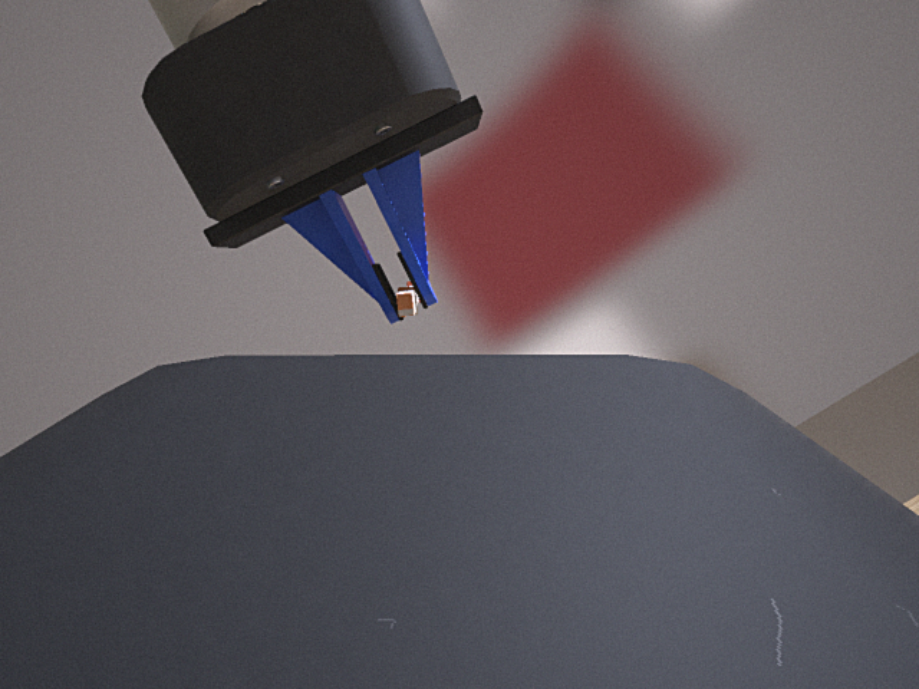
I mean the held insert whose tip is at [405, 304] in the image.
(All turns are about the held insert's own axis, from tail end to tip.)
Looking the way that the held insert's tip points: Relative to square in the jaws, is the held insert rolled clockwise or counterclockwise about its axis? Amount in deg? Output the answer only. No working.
Counterclockwise, 20 deg
